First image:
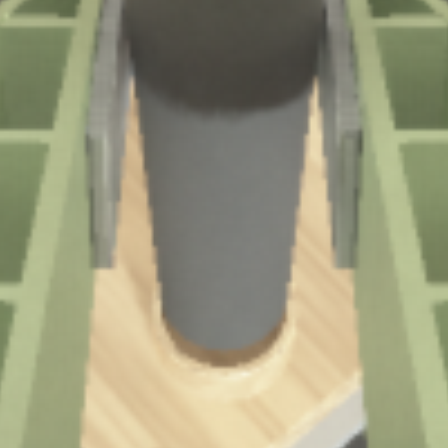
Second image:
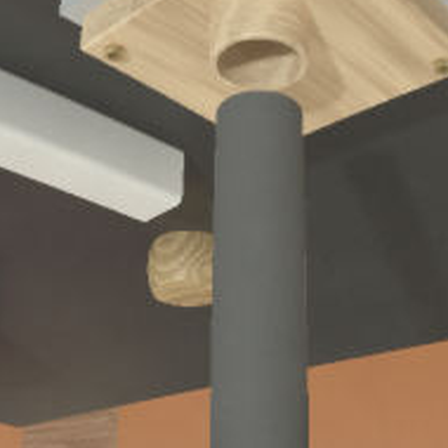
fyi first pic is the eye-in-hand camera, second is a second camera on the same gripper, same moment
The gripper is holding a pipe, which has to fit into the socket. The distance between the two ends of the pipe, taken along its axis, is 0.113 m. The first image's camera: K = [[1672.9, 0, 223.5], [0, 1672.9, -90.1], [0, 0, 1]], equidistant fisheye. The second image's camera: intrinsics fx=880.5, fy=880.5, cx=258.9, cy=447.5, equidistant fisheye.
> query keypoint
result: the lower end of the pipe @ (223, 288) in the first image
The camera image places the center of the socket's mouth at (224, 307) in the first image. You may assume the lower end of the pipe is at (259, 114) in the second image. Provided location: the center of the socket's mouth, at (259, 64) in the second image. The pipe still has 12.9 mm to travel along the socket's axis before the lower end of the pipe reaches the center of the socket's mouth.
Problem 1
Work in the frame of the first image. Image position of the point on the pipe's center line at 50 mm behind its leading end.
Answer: (223, 138)

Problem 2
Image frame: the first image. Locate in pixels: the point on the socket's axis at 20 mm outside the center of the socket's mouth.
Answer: (224, 260)

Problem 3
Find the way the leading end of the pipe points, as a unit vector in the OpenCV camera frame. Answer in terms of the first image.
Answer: [0.00, 0.50, 0.87]

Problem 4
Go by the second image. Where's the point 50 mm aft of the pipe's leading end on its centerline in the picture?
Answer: (259, 368)

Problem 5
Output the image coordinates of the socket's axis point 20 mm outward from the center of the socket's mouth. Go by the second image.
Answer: (259, 150)

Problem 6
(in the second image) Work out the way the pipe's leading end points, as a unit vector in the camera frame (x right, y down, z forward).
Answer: [0.00, -0.98, 0.21]

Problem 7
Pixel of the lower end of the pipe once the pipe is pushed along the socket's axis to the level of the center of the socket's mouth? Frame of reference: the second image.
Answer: (259, 60)

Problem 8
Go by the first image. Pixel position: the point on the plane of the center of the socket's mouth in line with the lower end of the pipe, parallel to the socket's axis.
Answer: (223, 317)

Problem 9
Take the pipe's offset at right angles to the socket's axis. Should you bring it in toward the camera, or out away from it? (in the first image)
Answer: Out away from it

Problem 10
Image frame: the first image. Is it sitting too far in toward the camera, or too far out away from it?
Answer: Too far in toward the camera

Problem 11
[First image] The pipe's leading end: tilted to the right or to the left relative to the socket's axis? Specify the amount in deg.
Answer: 0 degrees
